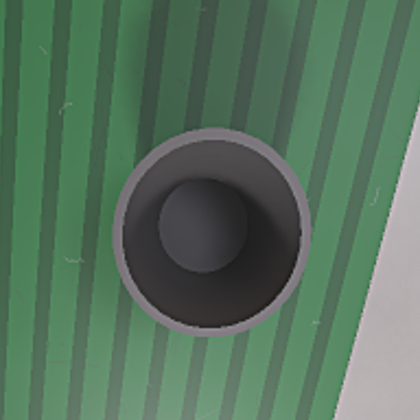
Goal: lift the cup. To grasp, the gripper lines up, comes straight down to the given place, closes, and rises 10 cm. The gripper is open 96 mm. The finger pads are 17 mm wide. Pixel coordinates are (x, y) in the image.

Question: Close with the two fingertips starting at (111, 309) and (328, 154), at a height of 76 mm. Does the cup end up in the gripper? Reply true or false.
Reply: true
